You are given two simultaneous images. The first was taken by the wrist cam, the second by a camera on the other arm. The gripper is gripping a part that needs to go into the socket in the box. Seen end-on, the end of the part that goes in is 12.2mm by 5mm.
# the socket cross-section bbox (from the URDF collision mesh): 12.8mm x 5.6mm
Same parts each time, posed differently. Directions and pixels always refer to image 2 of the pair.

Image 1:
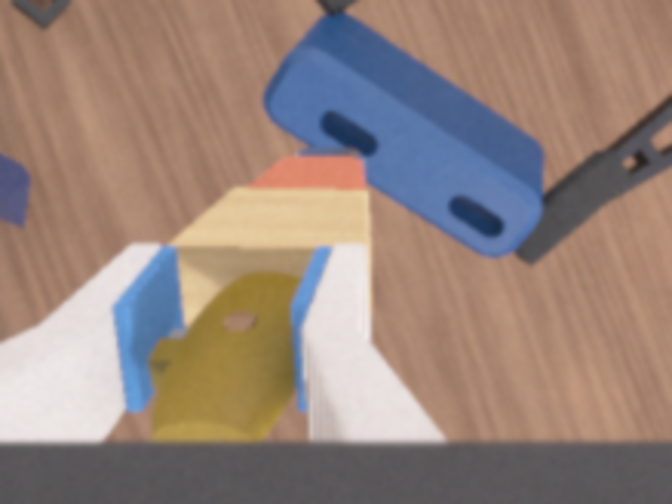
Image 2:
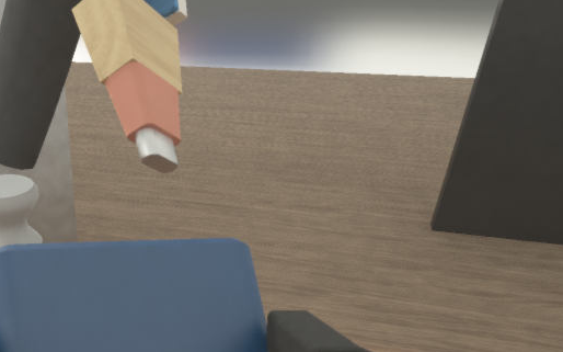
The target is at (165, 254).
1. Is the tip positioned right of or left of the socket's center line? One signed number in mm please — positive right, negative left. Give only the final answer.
3
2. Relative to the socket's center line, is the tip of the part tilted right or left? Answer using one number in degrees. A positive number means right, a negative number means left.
2.1
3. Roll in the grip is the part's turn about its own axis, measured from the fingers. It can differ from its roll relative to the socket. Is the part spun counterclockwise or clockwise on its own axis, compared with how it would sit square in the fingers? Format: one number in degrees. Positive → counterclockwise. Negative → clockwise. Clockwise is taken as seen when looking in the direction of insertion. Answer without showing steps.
0.4
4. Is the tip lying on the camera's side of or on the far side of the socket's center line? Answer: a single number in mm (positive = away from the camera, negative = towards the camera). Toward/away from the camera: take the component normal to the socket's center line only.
-3
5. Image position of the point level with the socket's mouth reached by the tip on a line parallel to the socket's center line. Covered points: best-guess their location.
(175, 247)

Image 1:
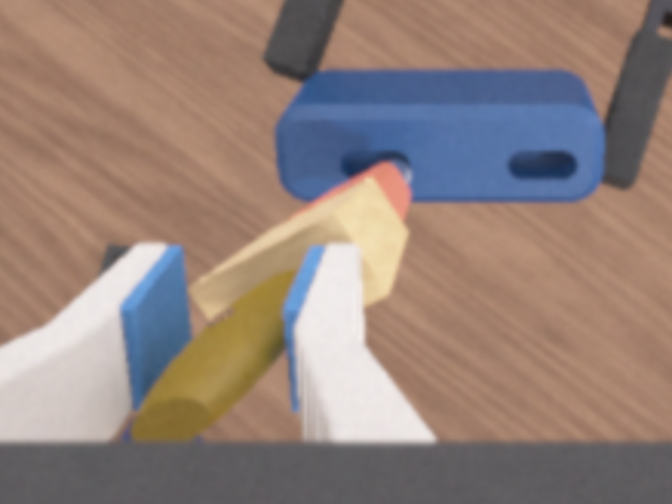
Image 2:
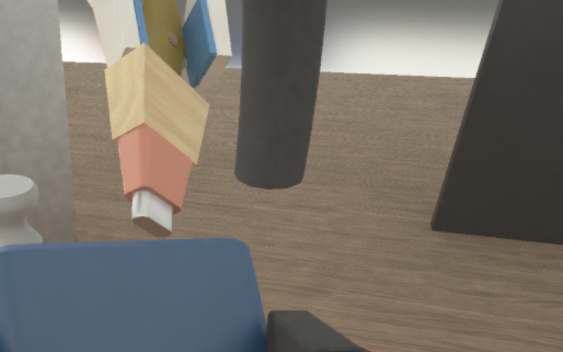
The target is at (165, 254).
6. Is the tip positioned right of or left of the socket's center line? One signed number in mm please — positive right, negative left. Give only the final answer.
-2
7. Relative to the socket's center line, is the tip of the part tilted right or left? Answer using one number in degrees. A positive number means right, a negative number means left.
-11.4
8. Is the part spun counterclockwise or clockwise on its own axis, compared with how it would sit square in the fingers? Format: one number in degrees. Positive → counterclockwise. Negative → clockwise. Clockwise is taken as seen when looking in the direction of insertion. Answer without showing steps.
31.6
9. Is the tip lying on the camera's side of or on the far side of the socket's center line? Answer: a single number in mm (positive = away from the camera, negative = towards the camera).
0
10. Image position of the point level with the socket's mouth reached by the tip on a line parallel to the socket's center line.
(157, 255)

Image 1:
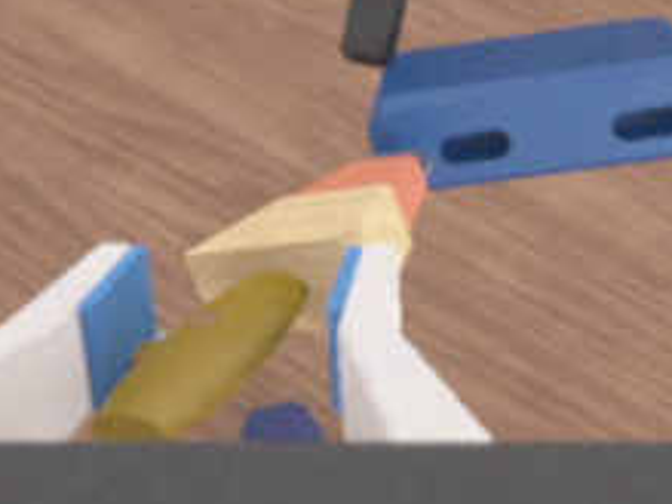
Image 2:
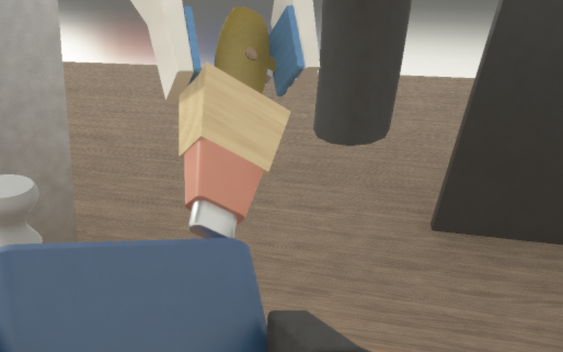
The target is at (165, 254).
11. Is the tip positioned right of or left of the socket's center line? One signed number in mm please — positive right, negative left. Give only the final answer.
11
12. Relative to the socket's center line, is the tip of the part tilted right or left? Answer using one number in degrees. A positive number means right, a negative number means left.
-19.2
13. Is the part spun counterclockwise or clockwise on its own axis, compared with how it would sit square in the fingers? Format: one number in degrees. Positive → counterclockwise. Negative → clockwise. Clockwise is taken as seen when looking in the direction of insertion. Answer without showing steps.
18.3
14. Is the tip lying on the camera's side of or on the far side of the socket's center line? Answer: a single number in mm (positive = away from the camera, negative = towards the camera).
5
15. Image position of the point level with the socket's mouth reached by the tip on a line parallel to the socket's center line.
(214, 251)

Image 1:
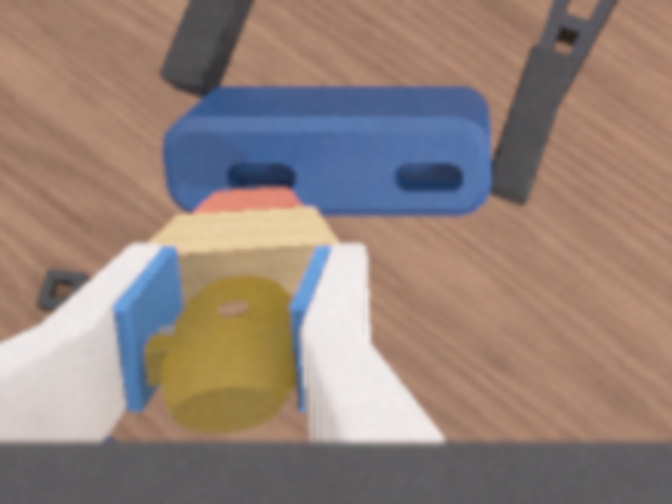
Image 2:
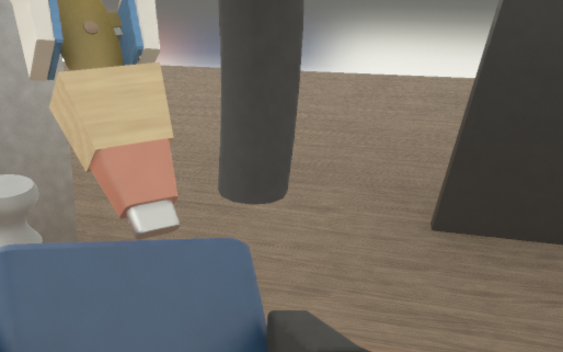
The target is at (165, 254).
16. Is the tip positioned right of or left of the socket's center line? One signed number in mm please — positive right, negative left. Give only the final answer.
-1
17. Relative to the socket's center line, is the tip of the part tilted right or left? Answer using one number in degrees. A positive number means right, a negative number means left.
9.4
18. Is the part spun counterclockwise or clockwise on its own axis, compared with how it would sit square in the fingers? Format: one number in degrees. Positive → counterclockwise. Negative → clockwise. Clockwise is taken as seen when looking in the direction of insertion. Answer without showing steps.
0.1
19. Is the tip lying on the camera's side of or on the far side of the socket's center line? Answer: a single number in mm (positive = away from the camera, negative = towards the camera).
2
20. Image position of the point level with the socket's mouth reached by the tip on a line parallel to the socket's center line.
(162, 257)
